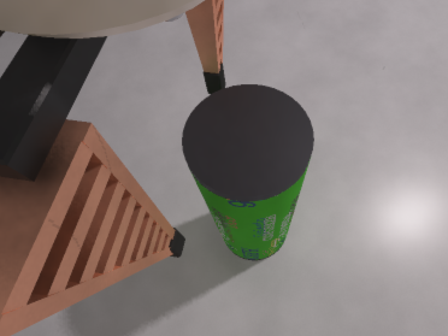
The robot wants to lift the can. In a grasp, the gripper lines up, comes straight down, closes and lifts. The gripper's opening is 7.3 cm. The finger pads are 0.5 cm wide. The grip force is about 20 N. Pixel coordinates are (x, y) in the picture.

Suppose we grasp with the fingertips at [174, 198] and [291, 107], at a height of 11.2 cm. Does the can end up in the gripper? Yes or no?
Yes
